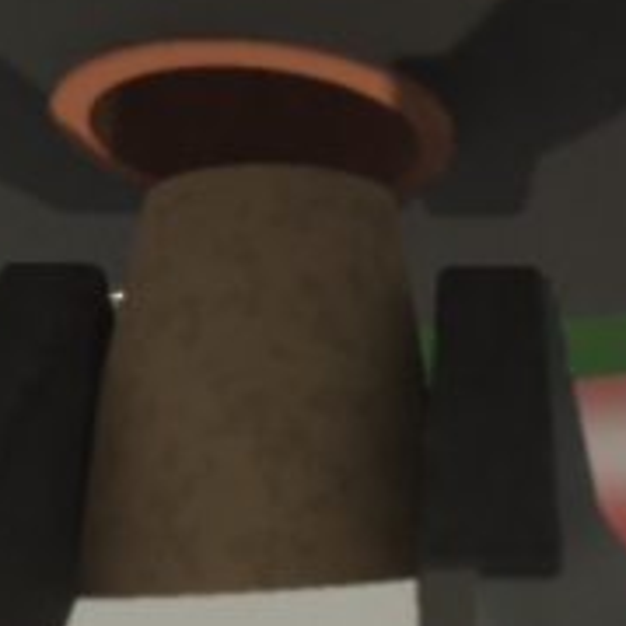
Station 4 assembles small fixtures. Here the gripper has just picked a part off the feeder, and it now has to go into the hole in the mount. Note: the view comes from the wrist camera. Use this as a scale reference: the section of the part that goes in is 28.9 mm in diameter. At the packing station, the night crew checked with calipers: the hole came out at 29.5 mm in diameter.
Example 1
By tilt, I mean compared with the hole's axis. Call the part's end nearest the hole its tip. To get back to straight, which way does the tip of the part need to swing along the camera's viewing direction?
Away from the camera
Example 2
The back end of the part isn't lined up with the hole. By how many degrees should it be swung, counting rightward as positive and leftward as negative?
-4.0°
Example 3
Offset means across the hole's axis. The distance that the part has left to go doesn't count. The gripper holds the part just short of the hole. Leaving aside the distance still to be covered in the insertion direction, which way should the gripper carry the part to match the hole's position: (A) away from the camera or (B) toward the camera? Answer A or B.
B
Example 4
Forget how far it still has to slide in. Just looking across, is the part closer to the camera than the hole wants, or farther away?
farther away
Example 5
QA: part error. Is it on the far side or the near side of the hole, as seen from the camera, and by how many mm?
Far side, 8.6 mm
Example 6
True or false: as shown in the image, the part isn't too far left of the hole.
True
